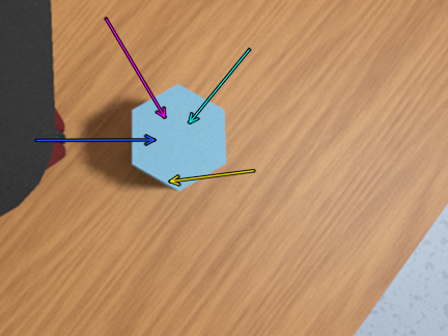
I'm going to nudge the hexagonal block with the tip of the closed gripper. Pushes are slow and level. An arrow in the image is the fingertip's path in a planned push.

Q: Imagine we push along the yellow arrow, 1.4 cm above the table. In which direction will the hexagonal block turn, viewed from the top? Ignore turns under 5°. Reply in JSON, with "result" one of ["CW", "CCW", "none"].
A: {"result": "CW"}
